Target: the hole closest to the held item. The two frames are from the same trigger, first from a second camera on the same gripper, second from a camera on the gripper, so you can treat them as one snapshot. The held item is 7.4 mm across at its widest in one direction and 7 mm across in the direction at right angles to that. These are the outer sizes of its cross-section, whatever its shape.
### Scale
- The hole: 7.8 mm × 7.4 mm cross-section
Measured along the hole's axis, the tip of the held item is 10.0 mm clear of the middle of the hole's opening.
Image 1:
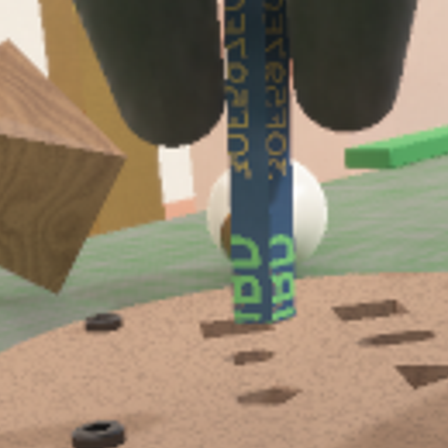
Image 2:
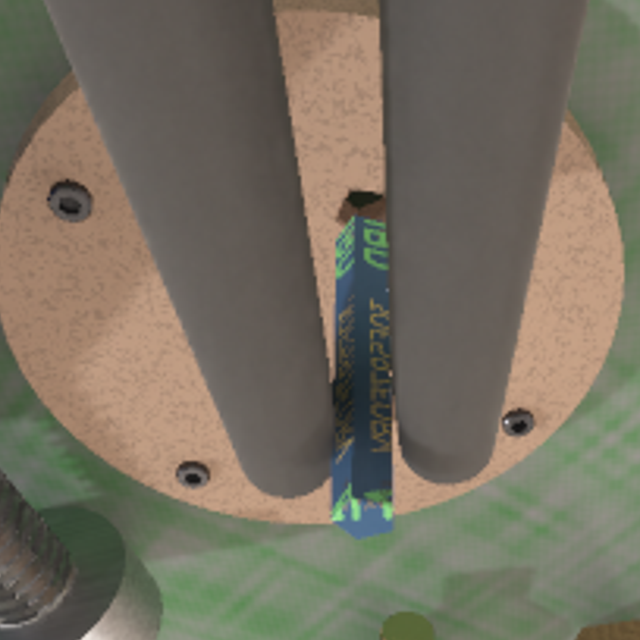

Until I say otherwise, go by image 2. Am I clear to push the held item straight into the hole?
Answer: No. Swing the held item's rear end 4° to the right, pivoting on its leading end. Roll it 6° anticlockwise, as seen from its rear end. Move the held item 3.2 mm further from the camera. Then slide it straight in.
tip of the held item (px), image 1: [261, 318]
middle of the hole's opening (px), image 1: [265, 395]
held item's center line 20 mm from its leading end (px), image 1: [256, 143]
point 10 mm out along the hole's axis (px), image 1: [257, 313]
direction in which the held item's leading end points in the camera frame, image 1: [0.01, 0.99, 0.17]
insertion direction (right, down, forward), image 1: [0.08, 0.98, 0.20]
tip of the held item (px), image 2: [364, 236]
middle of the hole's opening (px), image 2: [364, 213]
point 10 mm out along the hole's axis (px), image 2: [369, 256]
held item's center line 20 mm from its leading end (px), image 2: [364, 337]
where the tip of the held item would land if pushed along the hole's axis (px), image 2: [360, 193]
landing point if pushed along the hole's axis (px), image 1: [269, 402]
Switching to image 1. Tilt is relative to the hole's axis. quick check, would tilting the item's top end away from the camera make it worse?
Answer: yes
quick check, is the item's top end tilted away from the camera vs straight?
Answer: yes
